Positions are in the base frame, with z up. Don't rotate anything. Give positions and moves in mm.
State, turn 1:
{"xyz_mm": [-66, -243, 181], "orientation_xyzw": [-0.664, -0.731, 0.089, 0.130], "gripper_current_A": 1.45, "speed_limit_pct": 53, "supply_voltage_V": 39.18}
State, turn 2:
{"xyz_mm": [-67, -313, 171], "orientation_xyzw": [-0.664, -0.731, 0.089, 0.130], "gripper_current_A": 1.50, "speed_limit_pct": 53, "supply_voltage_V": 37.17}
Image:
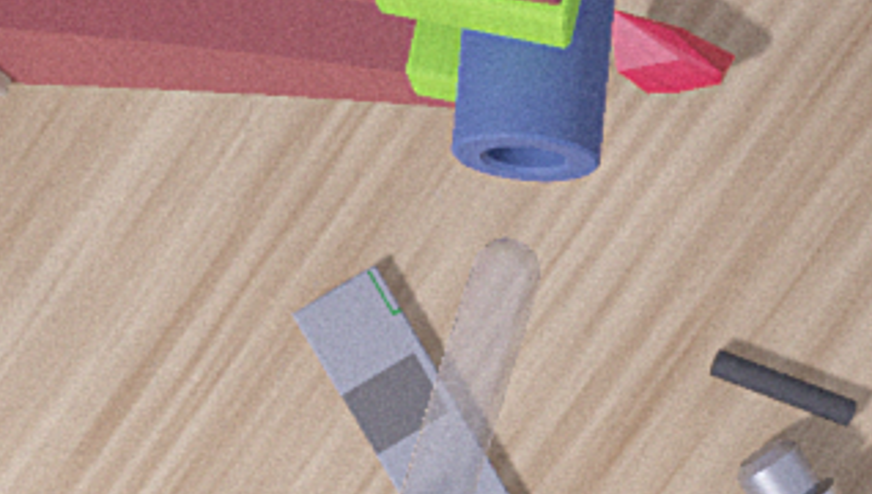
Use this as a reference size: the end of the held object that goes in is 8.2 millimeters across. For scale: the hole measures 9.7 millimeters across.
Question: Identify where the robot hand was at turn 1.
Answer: [-66, -243, 181]
